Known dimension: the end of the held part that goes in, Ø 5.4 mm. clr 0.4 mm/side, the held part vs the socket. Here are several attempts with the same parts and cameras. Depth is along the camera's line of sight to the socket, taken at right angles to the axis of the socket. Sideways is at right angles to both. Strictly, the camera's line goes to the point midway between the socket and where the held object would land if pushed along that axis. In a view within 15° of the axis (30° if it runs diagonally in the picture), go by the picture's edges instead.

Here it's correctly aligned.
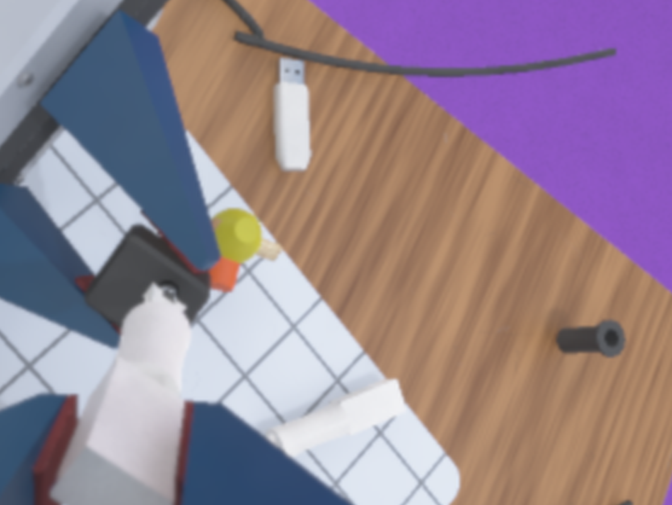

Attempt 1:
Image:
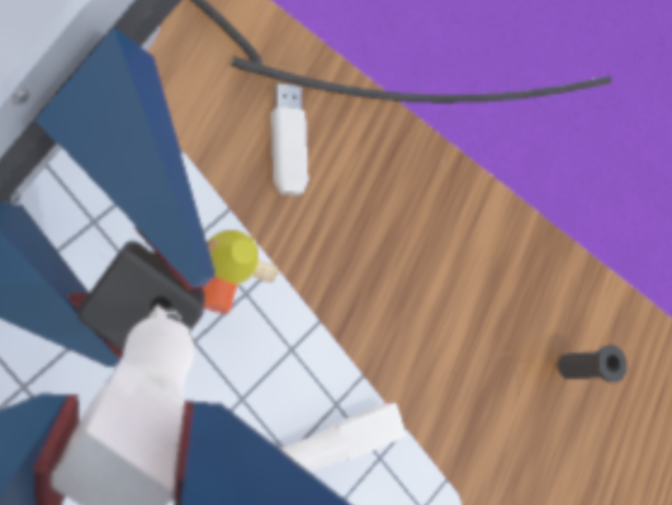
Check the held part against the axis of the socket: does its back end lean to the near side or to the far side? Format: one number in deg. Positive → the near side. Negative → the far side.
2

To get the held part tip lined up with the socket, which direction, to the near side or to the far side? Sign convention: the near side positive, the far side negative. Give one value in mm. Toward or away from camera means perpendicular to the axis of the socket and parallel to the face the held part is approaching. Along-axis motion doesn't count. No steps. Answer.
1.9
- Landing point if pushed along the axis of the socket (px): (171, 317)

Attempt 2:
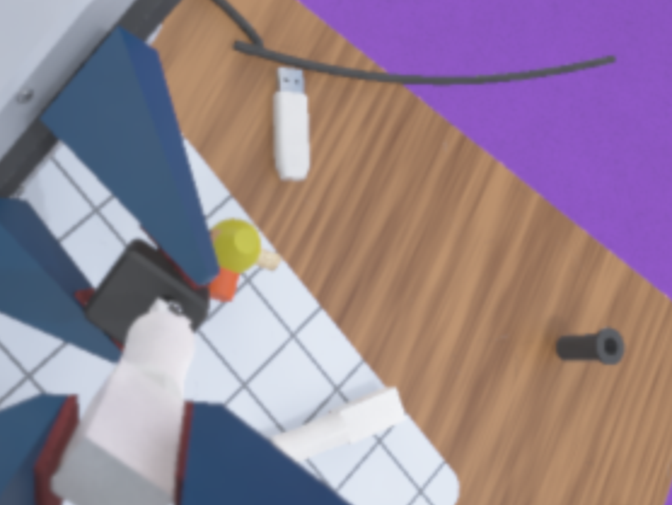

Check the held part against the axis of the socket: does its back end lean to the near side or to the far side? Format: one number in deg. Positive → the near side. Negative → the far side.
3
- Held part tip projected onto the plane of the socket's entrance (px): (173, 307)

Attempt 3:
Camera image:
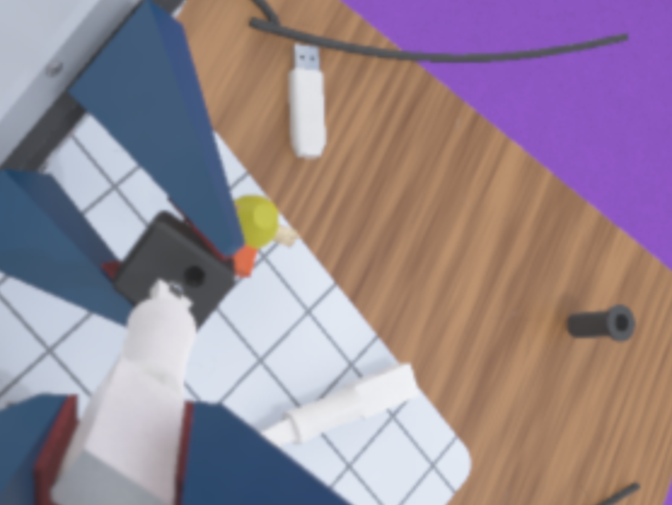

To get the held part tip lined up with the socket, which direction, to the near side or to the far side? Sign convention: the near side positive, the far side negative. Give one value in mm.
1.9
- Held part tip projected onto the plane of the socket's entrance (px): (175, 280)

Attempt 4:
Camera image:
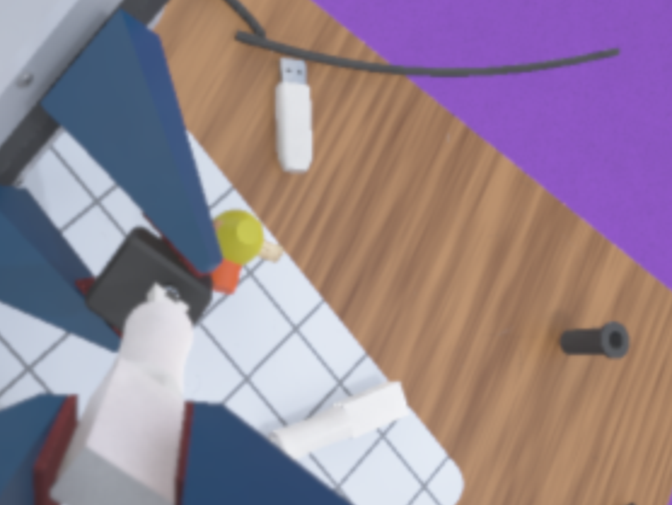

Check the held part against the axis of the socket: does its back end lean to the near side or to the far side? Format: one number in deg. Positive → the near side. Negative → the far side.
0
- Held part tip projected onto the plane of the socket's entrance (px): (169, 294)

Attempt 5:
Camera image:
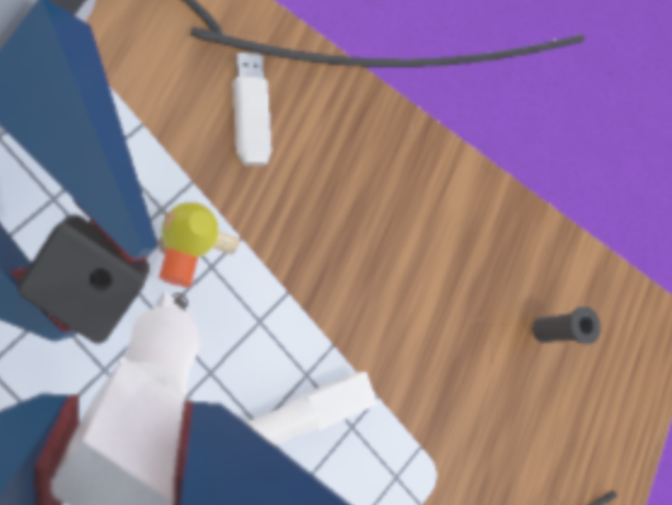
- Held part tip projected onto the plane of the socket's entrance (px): (178, 302)

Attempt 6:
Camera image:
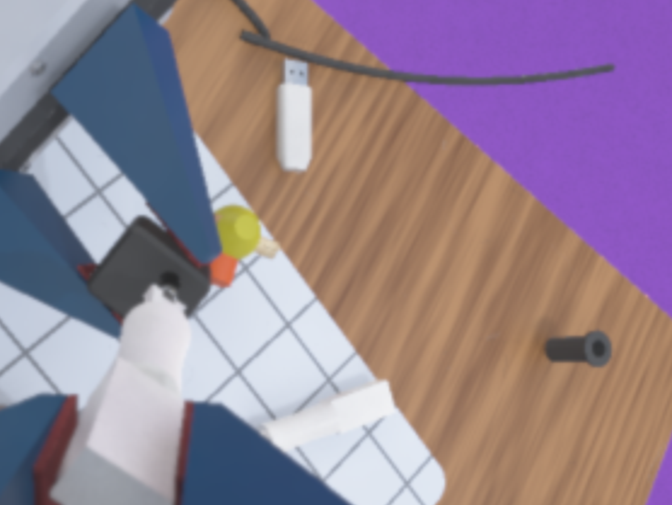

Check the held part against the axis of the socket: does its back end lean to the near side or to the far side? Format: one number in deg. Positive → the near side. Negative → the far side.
0

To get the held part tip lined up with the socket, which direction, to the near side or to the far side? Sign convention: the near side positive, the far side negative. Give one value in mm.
1.3
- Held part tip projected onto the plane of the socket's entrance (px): (168, 286)

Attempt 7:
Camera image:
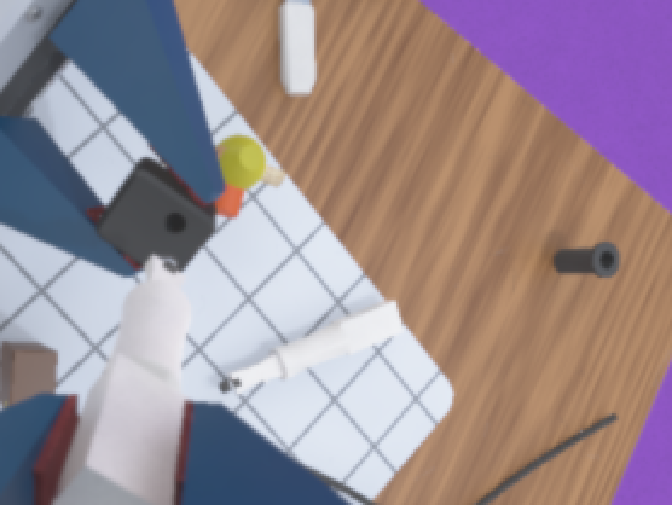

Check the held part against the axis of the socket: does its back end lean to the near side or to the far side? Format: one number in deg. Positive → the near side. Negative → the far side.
0

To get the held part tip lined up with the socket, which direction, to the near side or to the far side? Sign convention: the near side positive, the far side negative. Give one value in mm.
4.3
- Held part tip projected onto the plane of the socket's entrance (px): (173, 237)
